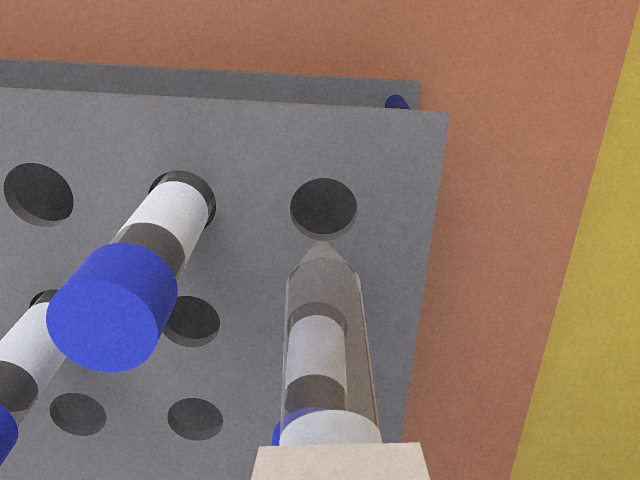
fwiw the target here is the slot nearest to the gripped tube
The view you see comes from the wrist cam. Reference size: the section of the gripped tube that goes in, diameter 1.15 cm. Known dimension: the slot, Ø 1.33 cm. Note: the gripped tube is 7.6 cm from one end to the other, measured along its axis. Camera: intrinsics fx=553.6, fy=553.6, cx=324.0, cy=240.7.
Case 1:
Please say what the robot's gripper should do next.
Swing the gripped tube's tail end 2° left and 10° toward the camera, pivoting on its leading end. Then guide it straight in.
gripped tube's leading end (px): (321, 247)
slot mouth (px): (323, 210)
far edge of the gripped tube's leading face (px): (321, 254)
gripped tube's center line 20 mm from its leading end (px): (325, 331)
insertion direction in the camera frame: [0.00, -0.43, 0.90]
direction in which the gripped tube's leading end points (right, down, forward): [-0.03, -0.58, 0.82]
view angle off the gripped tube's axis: 36°
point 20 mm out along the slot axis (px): (323, 256)
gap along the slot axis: 16.0 mm
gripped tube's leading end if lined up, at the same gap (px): (323, 246)
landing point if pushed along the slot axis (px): (322, 211)
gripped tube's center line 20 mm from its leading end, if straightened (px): (320, 312)
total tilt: 10°
